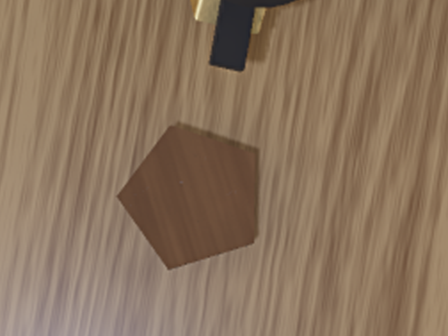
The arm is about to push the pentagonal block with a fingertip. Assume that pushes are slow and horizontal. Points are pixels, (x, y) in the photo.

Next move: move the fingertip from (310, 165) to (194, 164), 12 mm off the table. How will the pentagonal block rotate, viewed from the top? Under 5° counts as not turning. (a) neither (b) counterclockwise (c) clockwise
b
